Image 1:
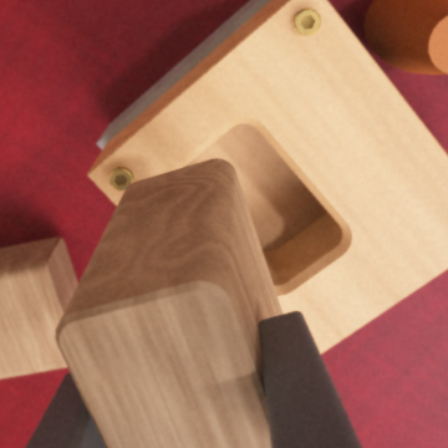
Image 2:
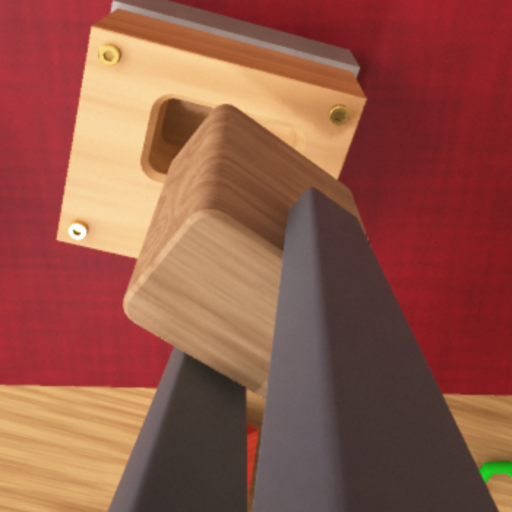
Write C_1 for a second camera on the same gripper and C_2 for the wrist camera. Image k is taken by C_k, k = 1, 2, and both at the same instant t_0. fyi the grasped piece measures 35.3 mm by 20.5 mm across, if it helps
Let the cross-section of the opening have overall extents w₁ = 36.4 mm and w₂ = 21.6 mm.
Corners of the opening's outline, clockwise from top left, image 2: (161, 97), (302, 133), (279, 205), (144, 172)
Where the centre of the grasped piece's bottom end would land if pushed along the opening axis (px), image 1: (208, 205)
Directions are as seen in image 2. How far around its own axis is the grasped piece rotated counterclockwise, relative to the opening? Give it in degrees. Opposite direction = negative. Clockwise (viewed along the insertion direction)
-22
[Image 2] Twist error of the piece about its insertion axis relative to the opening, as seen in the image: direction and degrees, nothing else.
clockwise 22°
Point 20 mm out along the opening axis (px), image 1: (267, 250)
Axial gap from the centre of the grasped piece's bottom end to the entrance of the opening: 26.4 mm
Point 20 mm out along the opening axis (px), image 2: (215, 190)
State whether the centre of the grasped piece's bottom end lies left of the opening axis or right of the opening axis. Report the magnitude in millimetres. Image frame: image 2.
9.7 mm right
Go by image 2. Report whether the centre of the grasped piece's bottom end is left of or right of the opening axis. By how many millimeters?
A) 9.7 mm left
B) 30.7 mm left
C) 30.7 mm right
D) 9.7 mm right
D
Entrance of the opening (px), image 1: (261, 211)
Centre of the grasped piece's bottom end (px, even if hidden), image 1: (205, 258)
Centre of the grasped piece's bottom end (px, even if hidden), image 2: (262, 182)
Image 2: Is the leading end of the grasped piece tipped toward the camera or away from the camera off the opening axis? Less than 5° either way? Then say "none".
none
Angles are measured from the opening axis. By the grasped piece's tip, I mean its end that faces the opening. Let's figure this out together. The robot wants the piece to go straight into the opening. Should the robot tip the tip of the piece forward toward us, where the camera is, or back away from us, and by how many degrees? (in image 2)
Forward toward us, 2 degrees.
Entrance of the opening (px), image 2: (222, 153)
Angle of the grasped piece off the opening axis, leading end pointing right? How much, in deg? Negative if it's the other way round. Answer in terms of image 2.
-1
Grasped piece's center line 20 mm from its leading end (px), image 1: (197, 317)
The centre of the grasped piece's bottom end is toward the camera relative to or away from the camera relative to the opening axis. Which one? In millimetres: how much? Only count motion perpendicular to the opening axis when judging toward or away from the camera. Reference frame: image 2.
6.5 mm toward
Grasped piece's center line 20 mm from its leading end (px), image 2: (263, 233)
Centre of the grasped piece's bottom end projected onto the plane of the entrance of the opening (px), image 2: (262, 133)
